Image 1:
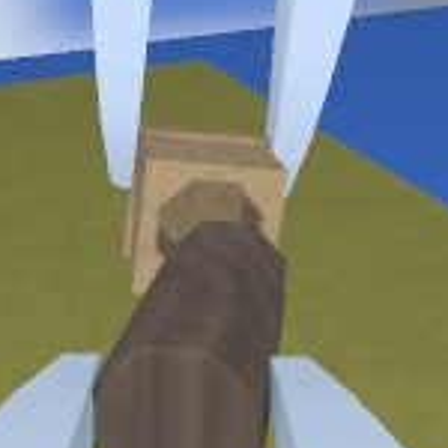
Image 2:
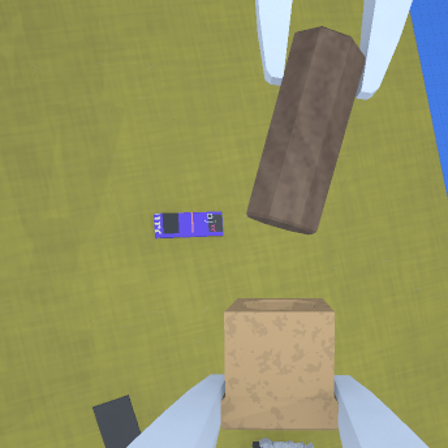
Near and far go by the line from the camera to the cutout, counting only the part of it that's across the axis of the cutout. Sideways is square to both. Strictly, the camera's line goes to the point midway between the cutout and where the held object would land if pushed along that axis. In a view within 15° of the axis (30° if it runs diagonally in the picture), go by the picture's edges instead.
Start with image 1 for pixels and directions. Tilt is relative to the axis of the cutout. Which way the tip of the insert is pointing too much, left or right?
It points too much to the right.

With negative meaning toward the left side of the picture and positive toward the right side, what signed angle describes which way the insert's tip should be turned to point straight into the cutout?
-14.2°

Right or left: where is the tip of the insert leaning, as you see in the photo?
right

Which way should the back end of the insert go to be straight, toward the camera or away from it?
Away from the camera, by 6.5°.

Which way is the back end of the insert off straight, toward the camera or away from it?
Toward the camera, by 6.5°.

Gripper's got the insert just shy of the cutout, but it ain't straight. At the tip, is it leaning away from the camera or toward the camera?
Away
